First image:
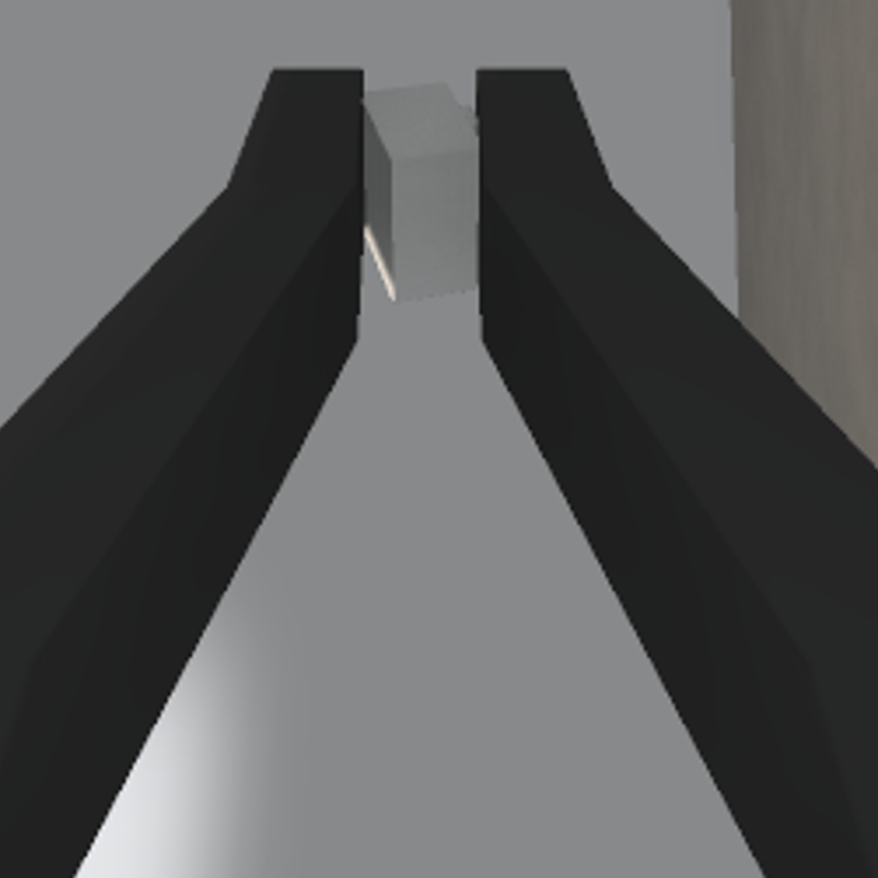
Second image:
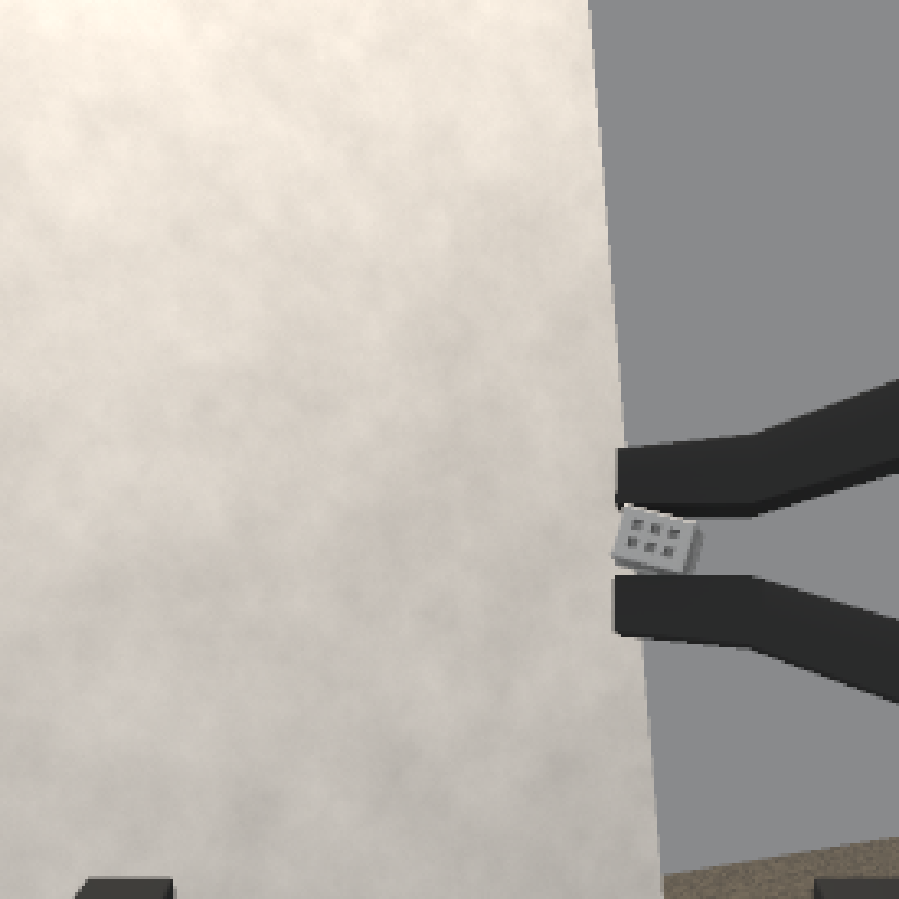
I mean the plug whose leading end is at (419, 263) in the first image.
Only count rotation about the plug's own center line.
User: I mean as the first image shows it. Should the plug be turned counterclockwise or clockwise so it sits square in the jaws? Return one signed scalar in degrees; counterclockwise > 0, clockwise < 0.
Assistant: -14.8
